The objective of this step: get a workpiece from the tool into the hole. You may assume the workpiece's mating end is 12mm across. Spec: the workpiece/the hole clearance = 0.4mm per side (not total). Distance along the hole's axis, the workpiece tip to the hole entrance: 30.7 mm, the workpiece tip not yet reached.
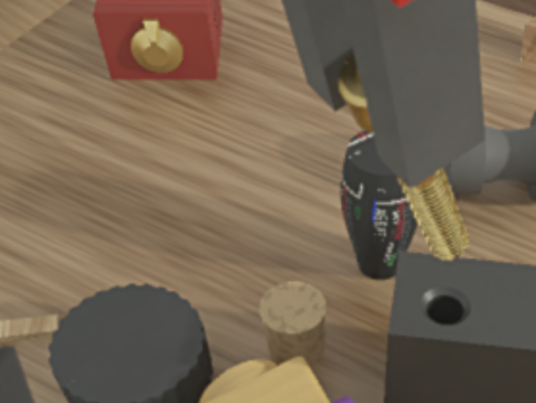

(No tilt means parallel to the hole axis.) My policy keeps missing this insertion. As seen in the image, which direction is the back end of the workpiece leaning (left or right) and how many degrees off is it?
Left, 16 degrees
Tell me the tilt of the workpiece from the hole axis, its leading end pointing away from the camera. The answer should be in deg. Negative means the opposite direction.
15
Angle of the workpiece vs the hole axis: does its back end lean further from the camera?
no
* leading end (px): x=449, y=243
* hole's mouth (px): x=445, y=306
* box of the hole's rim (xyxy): [426, 291, 464, 321]
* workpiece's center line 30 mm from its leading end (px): x=426, y=186
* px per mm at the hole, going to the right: 3.0
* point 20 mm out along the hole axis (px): x=451, y=265
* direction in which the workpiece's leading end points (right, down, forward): [0.27, 0.37, 0.89]
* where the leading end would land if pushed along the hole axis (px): x=440, y=308
